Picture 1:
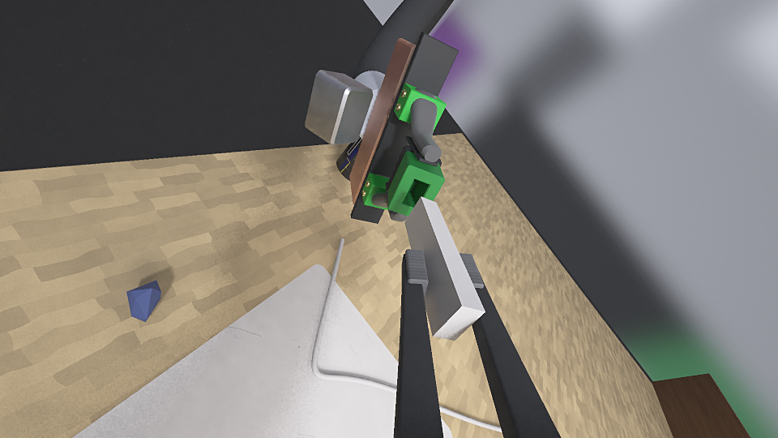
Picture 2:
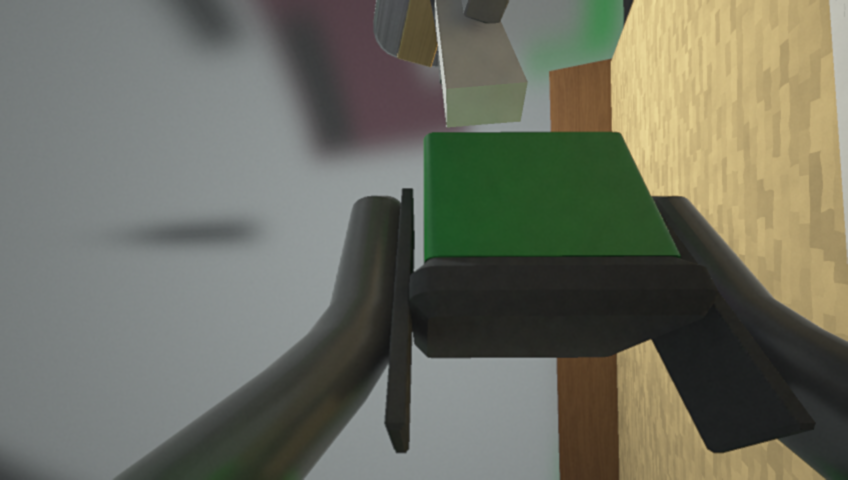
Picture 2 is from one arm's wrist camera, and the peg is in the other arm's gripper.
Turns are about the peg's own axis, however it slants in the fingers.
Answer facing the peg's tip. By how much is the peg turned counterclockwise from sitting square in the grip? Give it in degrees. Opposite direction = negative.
21
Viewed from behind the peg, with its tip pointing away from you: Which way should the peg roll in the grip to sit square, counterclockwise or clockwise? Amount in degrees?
Counterclockwise, 21°
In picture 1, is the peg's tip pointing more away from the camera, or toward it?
Away
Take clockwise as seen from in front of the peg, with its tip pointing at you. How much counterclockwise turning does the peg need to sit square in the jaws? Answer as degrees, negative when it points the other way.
-21
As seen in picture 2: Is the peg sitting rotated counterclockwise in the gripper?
Yes
